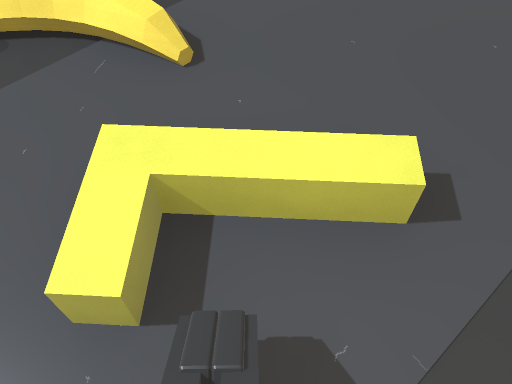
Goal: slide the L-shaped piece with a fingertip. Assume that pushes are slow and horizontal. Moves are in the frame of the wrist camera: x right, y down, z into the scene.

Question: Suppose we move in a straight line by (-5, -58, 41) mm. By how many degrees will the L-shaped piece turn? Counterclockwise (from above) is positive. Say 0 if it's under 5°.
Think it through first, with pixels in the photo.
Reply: The push goes from (219, 348) to (216, 155).
In the photo, it goes mostly up.
The center of mass is at (219, 193). Projected to the push's height, it's at (218, 187).
The push's line passes through the center of mass.
Pushing up, through the center of mass, slides it with almost no turn.
Answer: 0
